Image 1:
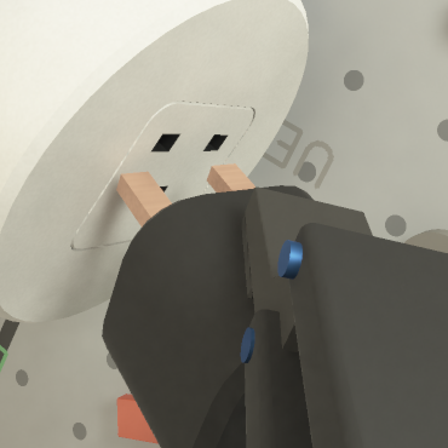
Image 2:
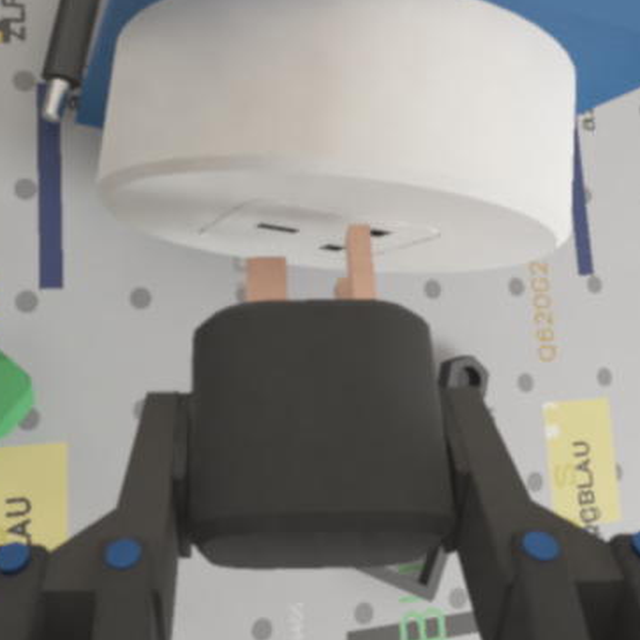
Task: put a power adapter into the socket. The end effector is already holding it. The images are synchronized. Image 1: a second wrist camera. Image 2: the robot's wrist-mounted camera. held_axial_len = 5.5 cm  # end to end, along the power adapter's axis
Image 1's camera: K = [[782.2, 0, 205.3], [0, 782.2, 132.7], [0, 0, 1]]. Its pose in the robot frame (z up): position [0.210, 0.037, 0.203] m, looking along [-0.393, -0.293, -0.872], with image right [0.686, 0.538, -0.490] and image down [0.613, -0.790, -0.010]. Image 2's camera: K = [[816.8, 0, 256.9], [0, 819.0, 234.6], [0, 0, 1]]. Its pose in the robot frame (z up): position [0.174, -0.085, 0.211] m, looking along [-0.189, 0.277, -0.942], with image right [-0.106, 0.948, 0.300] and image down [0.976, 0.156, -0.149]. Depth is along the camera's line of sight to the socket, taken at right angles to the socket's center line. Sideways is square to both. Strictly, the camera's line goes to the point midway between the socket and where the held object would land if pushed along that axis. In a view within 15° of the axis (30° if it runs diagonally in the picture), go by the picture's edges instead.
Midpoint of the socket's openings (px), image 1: [169, 175]
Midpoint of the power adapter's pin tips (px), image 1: [165, 209]
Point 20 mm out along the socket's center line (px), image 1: [231, 234]
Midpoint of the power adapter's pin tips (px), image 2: [303, 259]
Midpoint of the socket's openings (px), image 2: [311, 234]
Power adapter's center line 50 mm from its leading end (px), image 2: [316, 521]
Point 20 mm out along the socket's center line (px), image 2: [302, 329]
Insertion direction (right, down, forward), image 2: [0.11, -0.98, 0.19]
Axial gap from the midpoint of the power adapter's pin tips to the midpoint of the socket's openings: 6.8 mm
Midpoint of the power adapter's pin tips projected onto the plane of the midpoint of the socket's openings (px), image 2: [306, 226]
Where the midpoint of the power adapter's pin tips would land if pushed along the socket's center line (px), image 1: [145, 189]

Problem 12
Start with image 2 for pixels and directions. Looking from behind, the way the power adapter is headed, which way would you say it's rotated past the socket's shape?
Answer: Counterclockwise.

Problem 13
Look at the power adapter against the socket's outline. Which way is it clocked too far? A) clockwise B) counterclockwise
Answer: B

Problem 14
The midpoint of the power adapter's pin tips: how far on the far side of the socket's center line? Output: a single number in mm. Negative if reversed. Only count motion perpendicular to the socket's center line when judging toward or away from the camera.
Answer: -7.5

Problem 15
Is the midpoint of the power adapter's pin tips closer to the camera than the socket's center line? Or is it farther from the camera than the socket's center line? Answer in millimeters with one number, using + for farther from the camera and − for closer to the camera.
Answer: -7.5

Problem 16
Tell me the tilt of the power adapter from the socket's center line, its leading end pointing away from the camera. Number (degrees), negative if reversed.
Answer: +18

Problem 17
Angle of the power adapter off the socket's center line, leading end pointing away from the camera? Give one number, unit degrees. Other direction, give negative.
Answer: +18

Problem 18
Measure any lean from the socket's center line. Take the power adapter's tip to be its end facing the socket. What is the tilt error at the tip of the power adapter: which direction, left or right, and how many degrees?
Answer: Left, 8°

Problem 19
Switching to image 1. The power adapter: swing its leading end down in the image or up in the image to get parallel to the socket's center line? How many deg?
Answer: Down, 7 degrees
